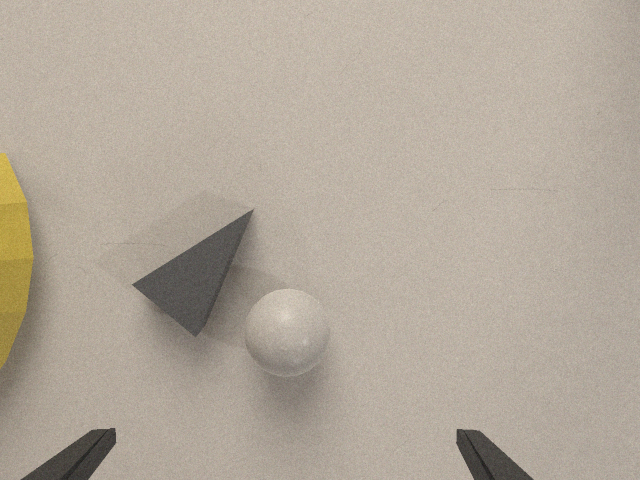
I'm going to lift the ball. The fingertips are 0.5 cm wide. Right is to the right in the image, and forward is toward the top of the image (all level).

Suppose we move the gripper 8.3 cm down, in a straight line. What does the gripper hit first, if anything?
Nothing

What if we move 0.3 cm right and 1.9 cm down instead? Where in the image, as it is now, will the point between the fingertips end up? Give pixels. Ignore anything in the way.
[298, 405]

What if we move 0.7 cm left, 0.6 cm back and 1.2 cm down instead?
[266, 433]

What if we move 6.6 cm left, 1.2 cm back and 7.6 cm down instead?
[144, 373]

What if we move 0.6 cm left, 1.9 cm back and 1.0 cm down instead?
[268, 477]

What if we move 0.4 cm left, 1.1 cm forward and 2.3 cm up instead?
[260, 439]

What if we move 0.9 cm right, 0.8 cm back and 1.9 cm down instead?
[318, 429]

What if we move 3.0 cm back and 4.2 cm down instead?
[294, 455]
